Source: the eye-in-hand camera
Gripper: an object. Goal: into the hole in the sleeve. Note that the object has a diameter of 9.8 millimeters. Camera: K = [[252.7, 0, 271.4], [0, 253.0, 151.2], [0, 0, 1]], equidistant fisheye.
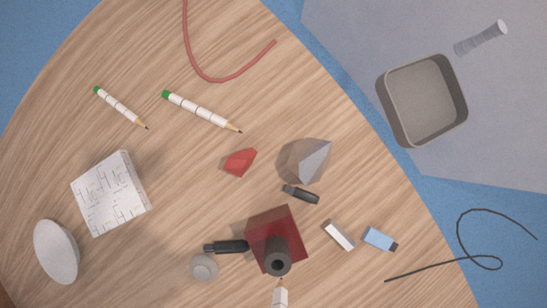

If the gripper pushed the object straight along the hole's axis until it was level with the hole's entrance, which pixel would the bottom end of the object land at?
(280, 261)
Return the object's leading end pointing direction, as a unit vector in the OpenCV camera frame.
[0.06, 0.02, 1.00]
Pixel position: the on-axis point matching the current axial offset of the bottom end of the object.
(278, 281)
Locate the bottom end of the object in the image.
(281, 277)
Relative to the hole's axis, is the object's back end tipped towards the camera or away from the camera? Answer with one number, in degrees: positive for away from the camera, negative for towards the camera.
-2
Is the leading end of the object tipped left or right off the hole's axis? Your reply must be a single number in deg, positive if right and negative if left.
4
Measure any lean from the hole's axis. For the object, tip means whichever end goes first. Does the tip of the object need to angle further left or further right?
Further left
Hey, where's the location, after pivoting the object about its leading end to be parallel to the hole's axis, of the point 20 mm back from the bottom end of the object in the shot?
(282, 292)
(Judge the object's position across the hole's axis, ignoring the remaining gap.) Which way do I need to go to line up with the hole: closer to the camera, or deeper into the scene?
Deeper into the scene.
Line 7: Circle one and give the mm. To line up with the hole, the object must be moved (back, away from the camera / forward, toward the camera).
Back, away from the camera, 3 mm
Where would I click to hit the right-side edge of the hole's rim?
(284, 264)
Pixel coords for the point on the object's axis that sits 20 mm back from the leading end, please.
(280, 291)
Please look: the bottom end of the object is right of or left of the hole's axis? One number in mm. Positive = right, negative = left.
2
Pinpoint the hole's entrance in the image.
(277, 265)
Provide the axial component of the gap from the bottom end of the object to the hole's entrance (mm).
27
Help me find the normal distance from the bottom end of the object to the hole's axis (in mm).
3
